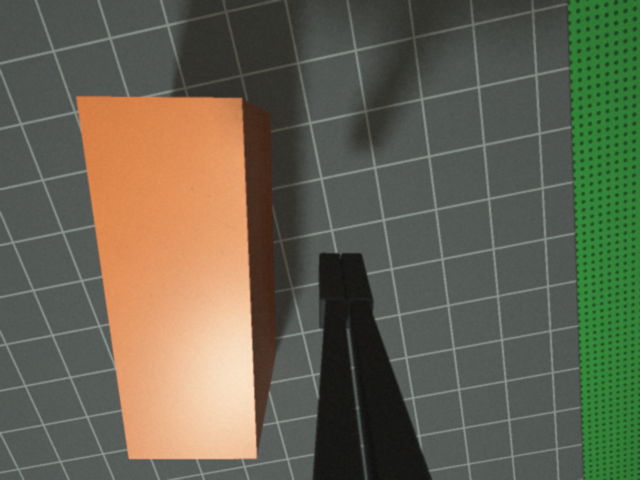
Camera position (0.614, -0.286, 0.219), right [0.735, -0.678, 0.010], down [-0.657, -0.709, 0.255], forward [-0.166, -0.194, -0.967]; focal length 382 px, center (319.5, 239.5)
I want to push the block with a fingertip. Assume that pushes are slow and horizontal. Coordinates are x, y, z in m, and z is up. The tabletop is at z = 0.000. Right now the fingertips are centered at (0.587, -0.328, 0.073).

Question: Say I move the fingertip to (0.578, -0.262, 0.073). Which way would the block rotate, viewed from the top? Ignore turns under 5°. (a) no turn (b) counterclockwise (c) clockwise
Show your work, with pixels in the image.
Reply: The push goes from (340, 265) to (202, 159).
In the image, it goes mostly left.
The center of mass is at (207, 266). Projected to the push's height, it's at (186, 291).
The push's line passes above the center of mass.
Pushing left, above the center of mass, turns it counterclockwise.
Answer: b
